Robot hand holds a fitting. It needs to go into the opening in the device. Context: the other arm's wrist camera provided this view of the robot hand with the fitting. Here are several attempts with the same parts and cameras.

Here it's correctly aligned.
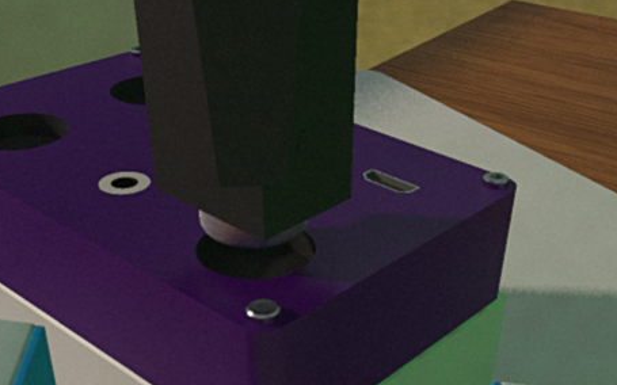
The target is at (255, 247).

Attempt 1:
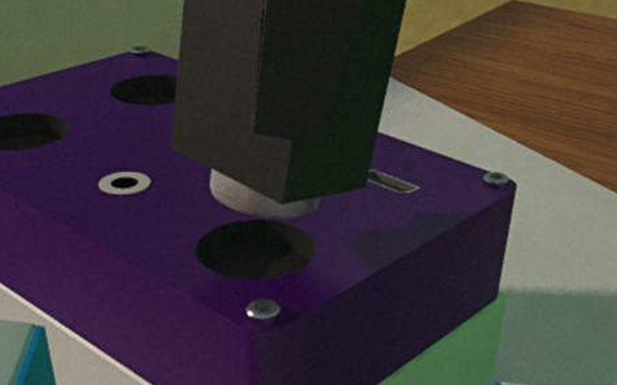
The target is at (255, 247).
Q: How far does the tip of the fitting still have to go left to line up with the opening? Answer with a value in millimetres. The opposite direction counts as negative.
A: +2.2

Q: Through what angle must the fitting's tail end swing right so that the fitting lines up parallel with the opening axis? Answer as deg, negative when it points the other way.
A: -10.4

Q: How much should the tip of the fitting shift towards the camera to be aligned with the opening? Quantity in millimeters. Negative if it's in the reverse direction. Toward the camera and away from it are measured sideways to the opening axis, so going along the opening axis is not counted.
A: +0.5

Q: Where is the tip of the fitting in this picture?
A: (264, 198)

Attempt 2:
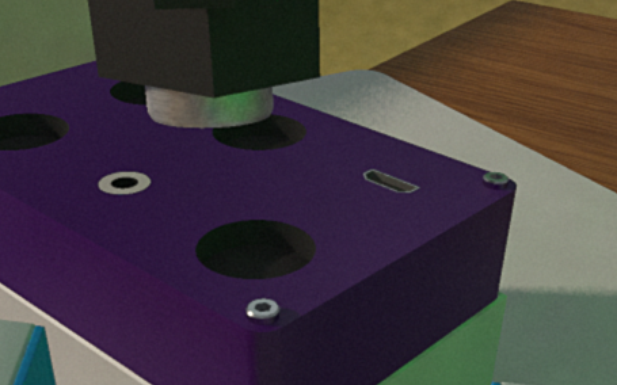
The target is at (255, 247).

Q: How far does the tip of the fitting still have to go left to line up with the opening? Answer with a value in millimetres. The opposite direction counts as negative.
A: -7.3

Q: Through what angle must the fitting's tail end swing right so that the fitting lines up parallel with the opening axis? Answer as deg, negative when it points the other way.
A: +0.6

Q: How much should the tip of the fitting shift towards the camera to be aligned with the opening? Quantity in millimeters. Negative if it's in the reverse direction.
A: -7.5

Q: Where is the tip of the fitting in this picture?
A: (211, 114)

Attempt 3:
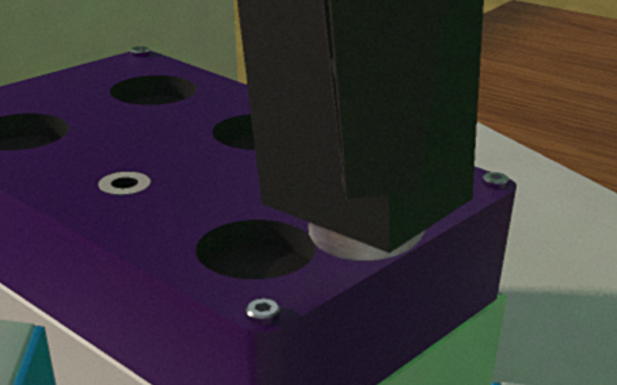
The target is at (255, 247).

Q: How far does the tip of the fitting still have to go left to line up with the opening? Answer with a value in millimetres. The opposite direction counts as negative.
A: +23.3

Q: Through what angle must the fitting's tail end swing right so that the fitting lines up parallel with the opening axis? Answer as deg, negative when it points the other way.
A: +4.4

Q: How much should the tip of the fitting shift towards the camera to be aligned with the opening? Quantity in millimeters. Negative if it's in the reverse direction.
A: -13.9

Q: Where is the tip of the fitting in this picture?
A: (367, 231)

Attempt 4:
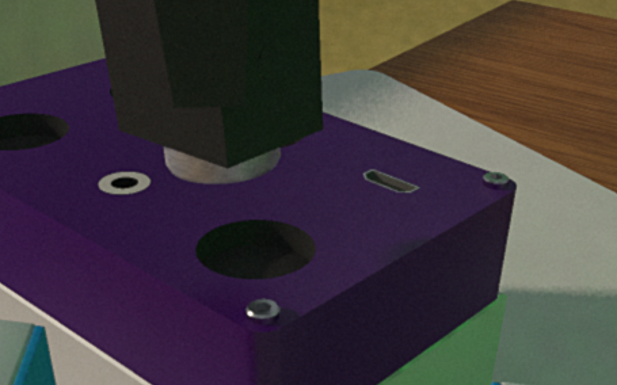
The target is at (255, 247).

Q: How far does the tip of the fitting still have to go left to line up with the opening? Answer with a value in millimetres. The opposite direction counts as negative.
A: -5.7

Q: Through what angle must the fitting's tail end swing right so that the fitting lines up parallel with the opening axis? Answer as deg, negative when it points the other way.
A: +2.4

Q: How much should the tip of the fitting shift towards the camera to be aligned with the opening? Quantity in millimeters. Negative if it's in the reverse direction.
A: -0.3

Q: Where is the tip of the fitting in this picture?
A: (224, 162)

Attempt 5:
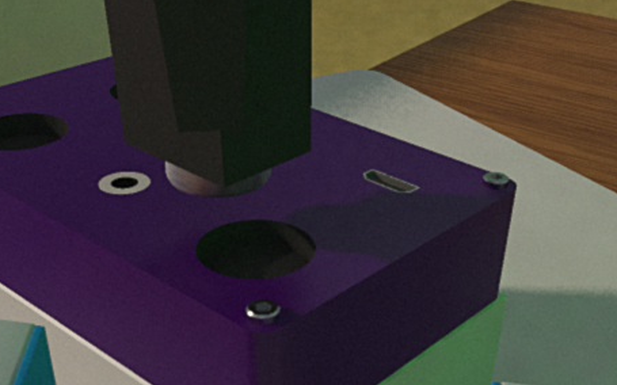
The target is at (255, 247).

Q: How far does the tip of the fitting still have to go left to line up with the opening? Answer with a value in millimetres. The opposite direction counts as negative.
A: -7.1

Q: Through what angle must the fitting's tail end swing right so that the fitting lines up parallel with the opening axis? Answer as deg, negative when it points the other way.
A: 0.0

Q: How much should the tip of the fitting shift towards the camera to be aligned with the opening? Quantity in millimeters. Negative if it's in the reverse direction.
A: +13.7

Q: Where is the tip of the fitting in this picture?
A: (219, 175)

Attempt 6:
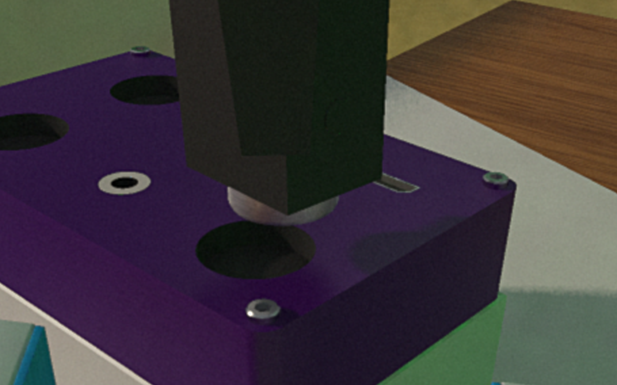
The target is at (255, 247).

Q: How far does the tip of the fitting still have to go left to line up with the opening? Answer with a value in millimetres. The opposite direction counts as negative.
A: +6.4

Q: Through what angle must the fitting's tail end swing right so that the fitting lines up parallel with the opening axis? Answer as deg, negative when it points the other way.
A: +0.7

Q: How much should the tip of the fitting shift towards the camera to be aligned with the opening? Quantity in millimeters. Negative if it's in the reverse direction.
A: -0.6

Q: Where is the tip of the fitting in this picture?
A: (284, 202)

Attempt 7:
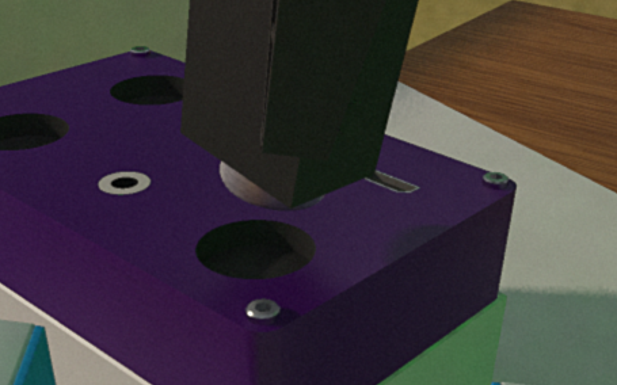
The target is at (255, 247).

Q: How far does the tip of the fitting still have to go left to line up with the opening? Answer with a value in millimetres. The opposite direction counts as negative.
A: +4.4

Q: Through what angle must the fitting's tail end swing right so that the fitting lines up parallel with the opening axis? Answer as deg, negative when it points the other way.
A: -9.4

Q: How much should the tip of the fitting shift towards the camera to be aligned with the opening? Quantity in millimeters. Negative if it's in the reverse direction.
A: +3.8

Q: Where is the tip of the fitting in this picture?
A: (274, 181)
